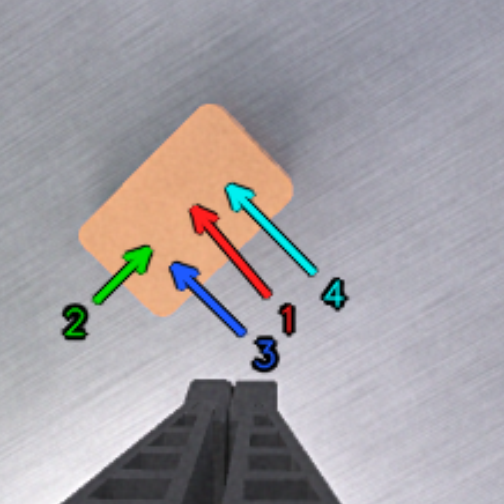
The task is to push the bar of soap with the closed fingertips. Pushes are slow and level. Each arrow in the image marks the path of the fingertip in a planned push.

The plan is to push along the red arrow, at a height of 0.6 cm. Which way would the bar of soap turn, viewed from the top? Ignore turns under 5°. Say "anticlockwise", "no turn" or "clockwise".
no turn
